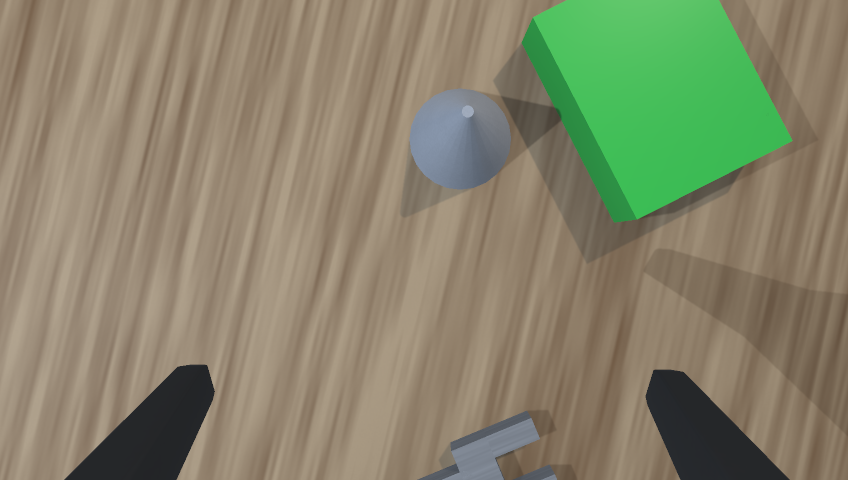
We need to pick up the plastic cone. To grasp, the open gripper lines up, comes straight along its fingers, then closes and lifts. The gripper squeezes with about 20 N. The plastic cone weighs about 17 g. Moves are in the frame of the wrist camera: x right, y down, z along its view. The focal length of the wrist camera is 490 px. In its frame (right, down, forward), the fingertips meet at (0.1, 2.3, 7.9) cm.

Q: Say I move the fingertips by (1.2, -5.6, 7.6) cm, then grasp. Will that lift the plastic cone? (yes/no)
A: no

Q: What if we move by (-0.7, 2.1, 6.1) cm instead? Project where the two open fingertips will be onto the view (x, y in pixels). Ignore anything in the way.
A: (277, 390) and (525, 392)

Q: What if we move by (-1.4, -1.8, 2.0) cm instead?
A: (184, 263) and (531, 266)

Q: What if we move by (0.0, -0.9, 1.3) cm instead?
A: (241, 314) and (616, 317)
